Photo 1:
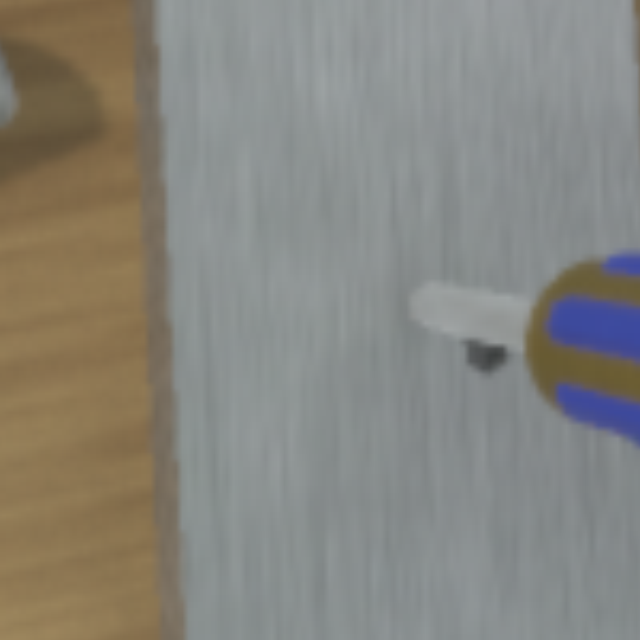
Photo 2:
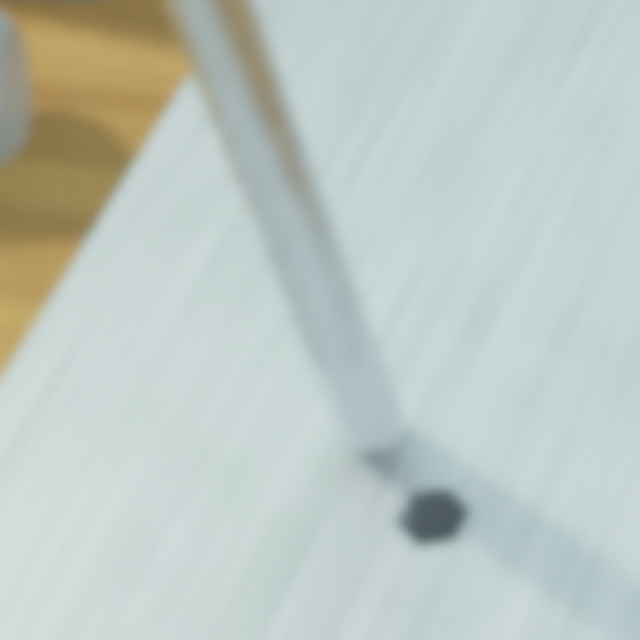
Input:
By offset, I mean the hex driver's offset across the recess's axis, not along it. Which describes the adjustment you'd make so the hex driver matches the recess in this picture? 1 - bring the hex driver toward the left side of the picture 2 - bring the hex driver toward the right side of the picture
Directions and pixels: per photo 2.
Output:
2
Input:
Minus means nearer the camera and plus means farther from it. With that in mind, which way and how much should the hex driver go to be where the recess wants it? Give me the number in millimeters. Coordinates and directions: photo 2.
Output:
-7.0 mm
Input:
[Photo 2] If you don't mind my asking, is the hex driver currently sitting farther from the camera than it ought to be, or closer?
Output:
farther
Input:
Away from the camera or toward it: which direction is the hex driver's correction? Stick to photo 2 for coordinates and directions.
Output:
Toward the camera.
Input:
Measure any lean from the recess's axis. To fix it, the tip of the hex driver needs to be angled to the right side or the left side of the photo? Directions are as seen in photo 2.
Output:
It needs to be angled to the left side.
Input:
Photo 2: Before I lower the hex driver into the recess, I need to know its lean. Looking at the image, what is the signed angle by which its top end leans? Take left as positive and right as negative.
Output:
5°
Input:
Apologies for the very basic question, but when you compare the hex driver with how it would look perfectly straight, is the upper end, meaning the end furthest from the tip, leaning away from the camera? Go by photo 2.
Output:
No
